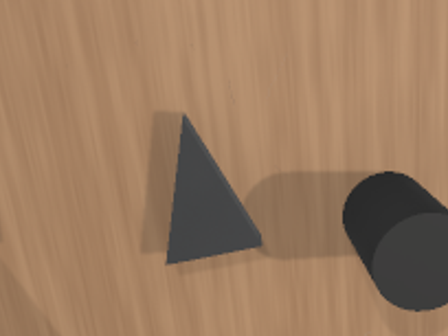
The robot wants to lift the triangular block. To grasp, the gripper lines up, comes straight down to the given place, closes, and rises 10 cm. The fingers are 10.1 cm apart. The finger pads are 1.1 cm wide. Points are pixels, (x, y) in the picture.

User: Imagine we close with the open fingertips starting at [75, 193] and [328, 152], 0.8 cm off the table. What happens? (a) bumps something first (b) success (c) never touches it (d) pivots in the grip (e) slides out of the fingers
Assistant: b
